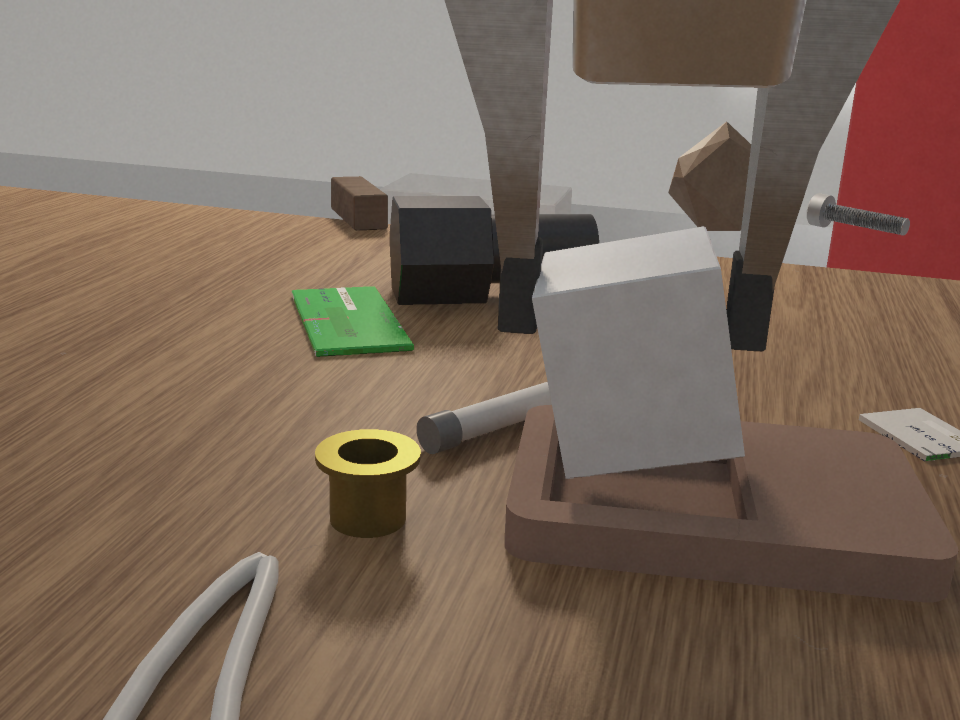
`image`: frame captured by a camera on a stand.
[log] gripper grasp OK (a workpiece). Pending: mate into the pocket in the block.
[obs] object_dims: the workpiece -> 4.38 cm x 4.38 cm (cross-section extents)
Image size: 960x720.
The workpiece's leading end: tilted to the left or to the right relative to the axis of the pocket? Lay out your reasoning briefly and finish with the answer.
Leading end at [651, 433]
30 mm back along its center line: [634, 326]
If it were straight, that would be at [662, 326]
The difference has a component of 27.9 px to the left
At about 3.96 px/mm, that's 27.9 / 3.96 = 7.0 mm
Its upper end leans asin(7.0 / 30) = 13° that way, so its leading end points to the right
So: Right
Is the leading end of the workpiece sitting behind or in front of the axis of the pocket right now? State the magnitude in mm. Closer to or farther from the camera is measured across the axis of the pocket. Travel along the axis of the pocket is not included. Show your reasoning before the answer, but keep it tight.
Leading end at [651, 433], pocket at [646, 463]
Gap along the axis ≈ 9.0 mm
Pushed straight in, it lands at [648, 464]
Its miss has a component of 0.7 px toward the viewer
Scale that way ≈ 1.61 px/mm
Offset = 0.7 / 1.61 = 0.4 mm
So: 0.4 mm in front
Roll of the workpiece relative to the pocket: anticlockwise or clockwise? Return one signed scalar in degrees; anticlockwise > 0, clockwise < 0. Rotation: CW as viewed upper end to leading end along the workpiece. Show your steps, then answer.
Across its leading end, its midline runs from [571, 443] to [733, 422]
Matched to the pocket, that would run from [571, 443] to [733, 423]
So it's rolled about 0°
So: 0
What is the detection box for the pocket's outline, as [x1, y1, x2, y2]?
[549, 419, 749, 516]
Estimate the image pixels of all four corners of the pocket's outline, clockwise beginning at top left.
[560, 419], [730, 433], [749, 516], [549, 496]
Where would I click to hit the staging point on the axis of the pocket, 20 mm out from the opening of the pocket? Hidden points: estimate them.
[653, 394]
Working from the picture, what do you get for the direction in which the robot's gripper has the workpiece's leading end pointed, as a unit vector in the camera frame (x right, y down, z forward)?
[0.19, 0.93, 0.31]
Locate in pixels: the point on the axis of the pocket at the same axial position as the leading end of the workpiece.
[649, 432]
